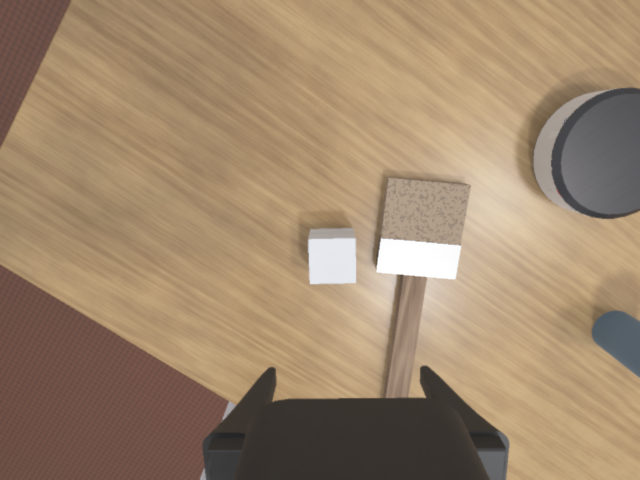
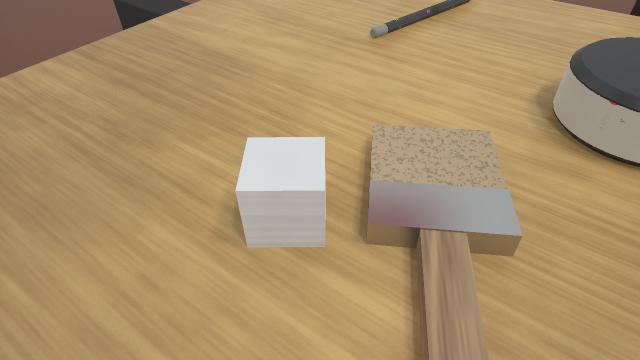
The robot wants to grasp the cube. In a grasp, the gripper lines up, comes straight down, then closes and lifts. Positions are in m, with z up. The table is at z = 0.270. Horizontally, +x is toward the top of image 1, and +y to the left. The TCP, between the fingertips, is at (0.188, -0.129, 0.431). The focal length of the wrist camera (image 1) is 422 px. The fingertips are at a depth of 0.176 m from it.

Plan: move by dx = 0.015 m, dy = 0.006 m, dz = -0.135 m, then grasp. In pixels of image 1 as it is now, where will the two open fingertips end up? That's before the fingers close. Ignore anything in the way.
(291, 253) and (374, 252)

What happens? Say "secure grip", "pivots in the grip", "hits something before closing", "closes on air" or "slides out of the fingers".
secure grip

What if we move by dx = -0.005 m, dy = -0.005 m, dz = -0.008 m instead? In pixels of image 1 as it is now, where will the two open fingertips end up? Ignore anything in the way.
(290, 375) and (427, 374)

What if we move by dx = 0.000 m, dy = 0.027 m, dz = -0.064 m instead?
(242, 312) and (347, 310)
